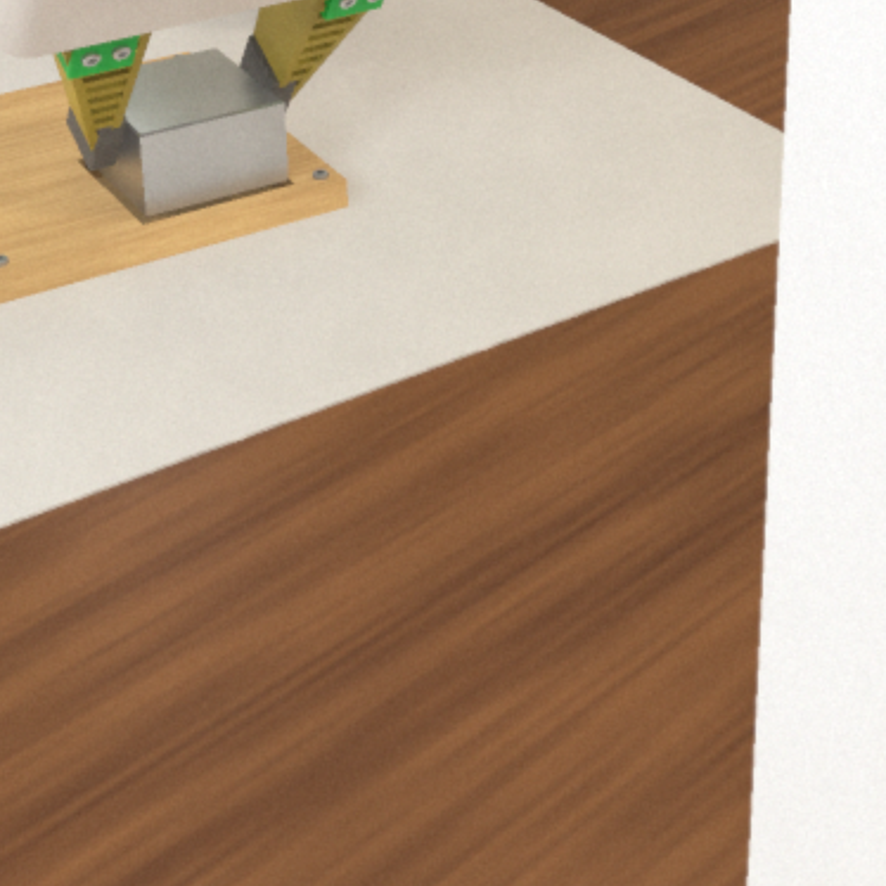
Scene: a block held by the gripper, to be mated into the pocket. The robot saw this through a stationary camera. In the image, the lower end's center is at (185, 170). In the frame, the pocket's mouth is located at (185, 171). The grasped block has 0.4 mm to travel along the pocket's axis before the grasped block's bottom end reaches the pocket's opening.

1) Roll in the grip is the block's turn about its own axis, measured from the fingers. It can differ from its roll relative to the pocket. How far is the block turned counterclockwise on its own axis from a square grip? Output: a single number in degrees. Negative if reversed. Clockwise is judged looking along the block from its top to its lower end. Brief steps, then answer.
Across its lower end, its midline runs from (117, 187) to (252, 153)
Square in the fingers, that would run from (117, 187) to (252, 153)
So it's rolled about 0°
Answer: 0
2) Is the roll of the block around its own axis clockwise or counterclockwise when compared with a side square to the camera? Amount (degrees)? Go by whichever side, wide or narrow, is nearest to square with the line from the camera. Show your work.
Across its lower end, its midline runs from (117, 187) to (252, 153)
Square to the camera, that would run from (111, 174) to (259, 165)
So it's rolled about 23° counterclockwise
Answer: 23° counterclockwise
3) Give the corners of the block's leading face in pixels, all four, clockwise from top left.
(88, 158), (220, 126), (285, 181), (147, 217)
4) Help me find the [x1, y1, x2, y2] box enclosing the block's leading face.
[88, 126, 285, 217]
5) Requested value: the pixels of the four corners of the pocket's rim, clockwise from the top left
(76, 159), (223, 123), (295, 183), (142, 224)
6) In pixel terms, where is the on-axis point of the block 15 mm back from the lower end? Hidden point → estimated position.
(182, 122)
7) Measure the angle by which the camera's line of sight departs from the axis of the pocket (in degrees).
63
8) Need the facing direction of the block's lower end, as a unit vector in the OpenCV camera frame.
[-0.03, 0.87, 0.49]
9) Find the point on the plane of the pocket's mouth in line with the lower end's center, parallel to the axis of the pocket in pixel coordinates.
(186, 171)
